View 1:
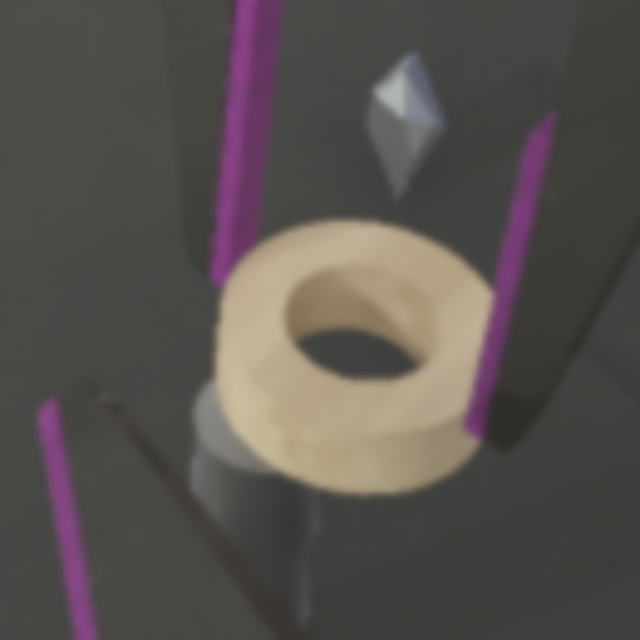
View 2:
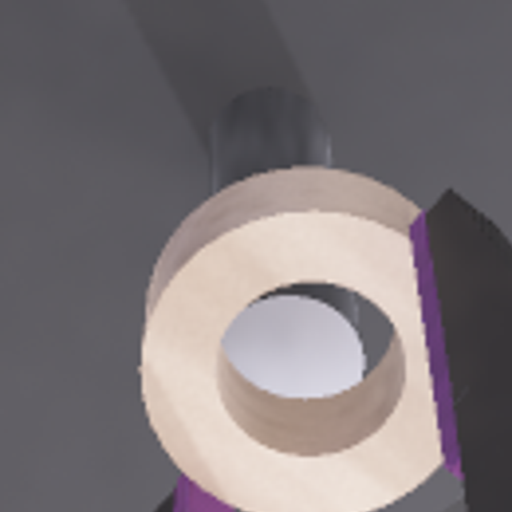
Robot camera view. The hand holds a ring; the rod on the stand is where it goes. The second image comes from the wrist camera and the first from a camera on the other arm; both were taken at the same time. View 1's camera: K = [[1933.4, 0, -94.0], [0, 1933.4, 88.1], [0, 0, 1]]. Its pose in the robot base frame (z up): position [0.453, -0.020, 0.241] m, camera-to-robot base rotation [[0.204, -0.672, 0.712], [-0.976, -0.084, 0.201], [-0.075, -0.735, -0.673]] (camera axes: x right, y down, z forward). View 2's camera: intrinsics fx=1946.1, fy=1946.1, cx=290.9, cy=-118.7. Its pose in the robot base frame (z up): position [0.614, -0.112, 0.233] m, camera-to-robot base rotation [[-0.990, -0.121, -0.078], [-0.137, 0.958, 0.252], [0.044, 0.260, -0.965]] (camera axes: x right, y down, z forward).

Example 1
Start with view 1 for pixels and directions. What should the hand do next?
Shift the ring 10 mm left. Then slide it straight on.
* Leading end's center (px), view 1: x=351, y=384
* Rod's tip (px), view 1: x=261, y=417
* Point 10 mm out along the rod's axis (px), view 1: x=265, y=362
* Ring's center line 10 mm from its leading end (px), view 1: x=361, y=324
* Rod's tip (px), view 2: x=287, y=365
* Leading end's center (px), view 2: x=306, y=316
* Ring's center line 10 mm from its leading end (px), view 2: x=310, y=367
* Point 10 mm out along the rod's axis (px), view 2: x=291, y=418
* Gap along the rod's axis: 8 mm
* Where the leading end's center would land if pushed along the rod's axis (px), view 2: x=302, y=277
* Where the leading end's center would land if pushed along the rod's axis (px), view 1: x=346, y=428
